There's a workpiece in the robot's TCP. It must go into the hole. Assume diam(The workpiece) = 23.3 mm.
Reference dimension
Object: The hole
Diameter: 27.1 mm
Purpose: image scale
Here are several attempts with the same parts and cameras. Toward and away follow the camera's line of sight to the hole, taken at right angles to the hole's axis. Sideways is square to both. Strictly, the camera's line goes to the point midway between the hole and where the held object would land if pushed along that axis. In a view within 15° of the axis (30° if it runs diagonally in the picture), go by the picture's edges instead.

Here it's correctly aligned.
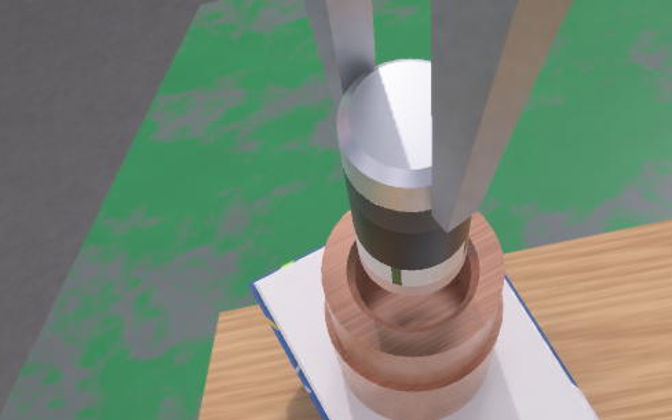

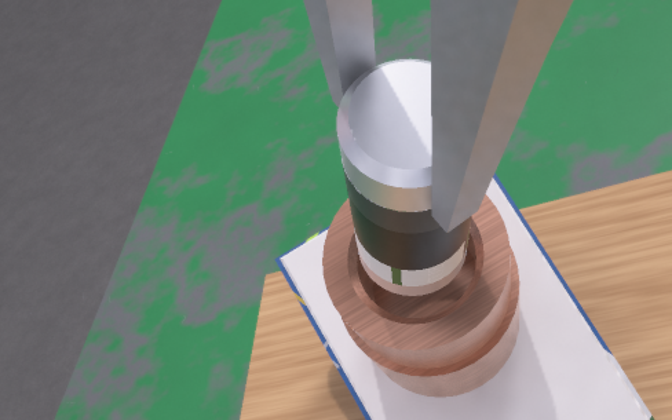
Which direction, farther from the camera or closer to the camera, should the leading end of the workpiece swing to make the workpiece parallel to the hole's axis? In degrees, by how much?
farther, 3°
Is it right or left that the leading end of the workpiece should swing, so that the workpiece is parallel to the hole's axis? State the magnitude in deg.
right, 9°
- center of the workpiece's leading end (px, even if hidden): [412, 249]
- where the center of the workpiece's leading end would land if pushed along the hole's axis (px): [415, 256]

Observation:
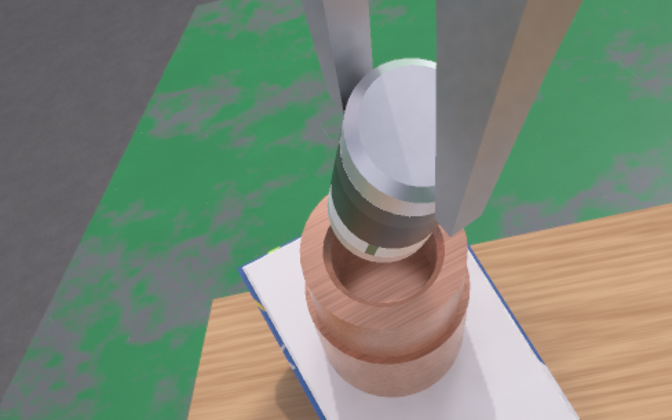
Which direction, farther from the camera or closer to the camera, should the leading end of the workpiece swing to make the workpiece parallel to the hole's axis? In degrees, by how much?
closer, 13°
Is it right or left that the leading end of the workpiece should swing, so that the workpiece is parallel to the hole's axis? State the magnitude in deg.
right, 9°
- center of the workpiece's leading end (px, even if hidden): [380, 211]
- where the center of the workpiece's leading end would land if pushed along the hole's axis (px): [386, 262]

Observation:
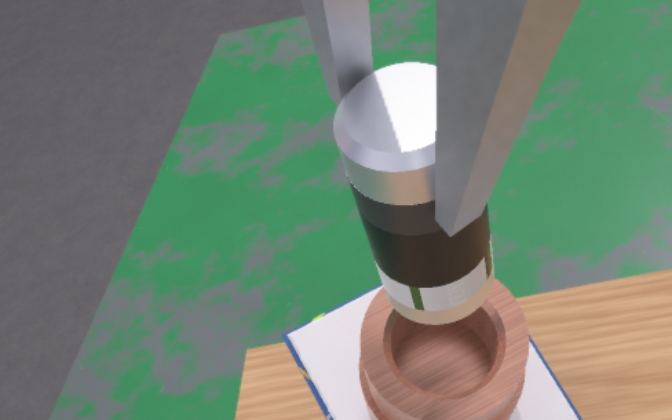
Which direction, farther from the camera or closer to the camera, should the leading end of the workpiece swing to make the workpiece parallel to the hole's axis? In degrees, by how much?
farther, 12°
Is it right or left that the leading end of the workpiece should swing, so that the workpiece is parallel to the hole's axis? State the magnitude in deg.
left, 9°
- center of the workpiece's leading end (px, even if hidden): [440, 282]
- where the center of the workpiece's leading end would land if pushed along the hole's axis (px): [437, 330]

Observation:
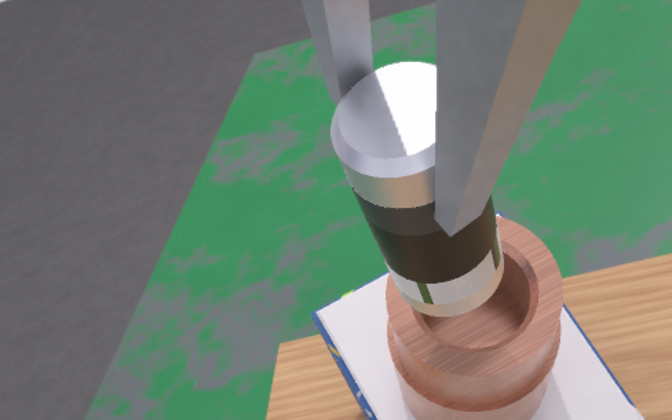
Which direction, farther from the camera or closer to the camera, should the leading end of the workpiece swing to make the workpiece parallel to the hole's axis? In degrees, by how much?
farther, 6°
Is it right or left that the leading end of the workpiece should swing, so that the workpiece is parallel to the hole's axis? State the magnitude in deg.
left, 9°
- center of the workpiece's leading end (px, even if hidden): [450, 273]
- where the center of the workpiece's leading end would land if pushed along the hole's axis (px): [452, 309]

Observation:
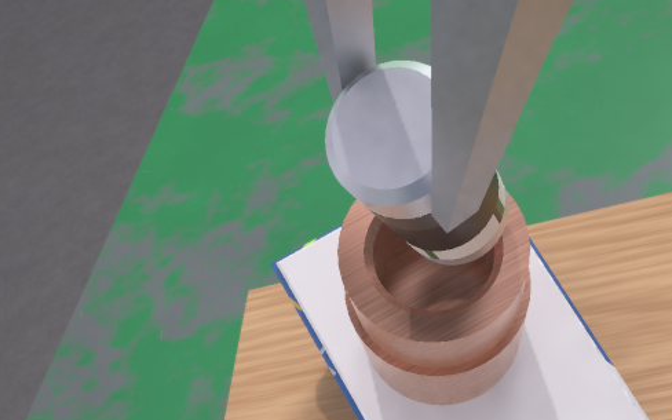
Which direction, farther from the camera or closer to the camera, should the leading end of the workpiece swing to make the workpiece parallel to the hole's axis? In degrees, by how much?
closer, 8°
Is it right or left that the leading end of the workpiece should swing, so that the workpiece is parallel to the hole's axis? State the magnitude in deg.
left, 12°
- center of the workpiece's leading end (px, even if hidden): [456, 213]
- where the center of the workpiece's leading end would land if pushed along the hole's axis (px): [456, 220]
